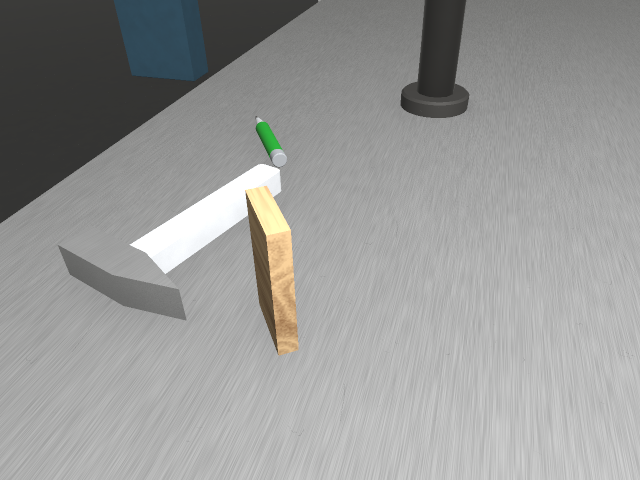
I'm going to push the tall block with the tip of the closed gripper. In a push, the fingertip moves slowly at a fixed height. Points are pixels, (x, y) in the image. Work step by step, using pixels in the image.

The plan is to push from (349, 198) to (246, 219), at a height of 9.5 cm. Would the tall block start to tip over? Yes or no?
Center of mass: (272, 272)
The push is 9.5 cm up, and the edge of the base is 0.7 cm past the center of mass.
Tipping takes table friction over about 0.1, and most tables have more.
Answer: Yes
